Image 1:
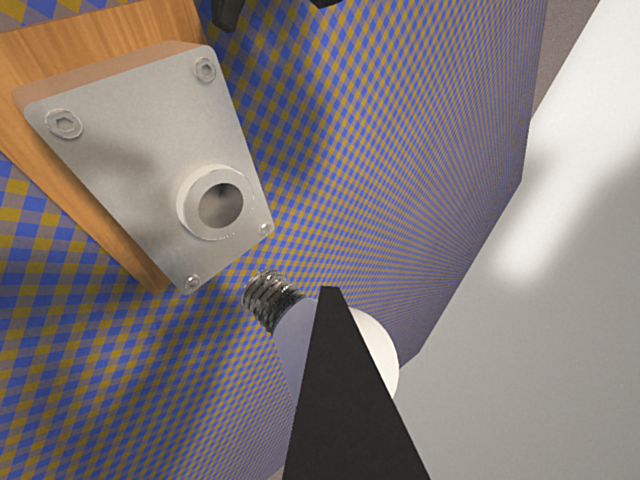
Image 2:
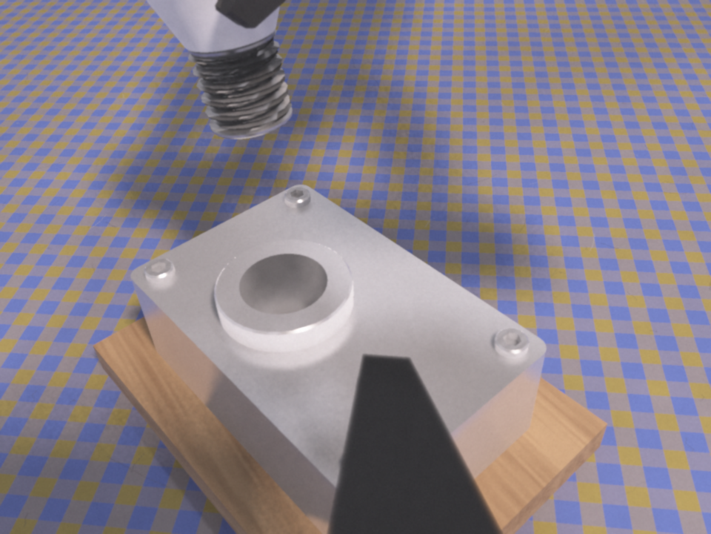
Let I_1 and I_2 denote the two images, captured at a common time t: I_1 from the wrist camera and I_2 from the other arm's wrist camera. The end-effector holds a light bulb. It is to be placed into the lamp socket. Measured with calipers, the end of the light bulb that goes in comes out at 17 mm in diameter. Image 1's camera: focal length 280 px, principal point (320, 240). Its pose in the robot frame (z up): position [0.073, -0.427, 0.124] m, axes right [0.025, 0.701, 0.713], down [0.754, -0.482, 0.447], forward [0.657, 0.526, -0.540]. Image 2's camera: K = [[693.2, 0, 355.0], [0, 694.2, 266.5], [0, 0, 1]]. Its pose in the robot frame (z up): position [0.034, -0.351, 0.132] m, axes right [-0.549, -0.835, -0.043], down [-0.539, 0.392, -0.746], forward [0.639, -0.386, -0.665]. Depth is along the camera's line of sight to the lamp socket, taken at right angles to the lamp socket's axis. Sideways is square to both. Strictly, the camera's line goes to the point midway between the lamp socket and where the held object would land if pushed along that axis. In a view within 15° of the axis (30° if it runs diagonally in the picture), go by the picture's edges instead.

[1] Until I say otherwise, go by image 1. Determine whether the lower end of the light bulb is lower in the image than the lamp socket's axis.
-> Yes
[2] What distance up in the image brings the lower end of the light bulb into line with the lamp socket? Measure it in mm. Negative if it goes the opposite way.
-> 13.5
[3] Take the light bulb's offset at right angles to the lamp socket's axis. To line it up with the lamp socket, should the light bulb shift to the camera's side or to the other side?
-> the camera's side
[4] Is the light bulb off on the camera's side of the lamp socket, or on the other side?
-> the other side
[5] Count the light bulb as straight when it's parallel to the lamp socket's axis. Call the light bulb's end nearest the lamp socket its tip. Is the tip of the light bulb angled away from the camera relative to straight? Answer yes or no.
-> no
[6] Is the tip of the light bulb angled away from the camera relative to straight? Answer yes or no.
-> no
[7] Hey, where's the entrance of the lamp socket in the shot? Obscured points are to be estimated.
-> (222, 206)
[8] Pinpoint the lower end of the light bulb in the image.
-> (259, 286)
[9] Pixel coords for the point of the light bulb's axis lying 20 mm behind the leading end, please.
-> (299, 325)
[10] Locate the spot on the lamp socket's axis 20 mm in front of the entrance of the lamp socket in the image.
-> (254, 229)
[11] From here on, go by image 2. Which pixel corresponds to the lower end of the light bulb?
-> (252, 121)
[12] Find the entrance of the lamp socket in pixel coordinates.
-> (283, 282)
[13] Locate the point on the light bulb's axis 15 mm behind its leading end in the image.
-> (232, 46)
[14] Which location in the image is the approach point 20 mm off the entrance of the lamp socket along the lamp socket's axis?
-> (271, 202)
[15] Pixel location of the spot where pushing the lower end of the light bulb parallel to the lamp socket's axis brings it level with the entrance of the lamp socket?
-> (269, 226)
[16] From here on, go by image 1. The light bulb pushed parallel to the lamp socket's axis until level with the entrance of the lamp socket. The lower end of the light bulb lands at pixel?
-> (219, 251)
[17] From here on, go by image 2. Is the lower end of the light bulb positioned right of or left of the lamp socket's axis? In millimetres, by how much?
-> Left, 1.1 mm
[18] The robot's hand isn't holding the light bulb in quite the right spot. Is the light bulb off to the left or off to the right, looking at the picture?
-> It's off to the left.
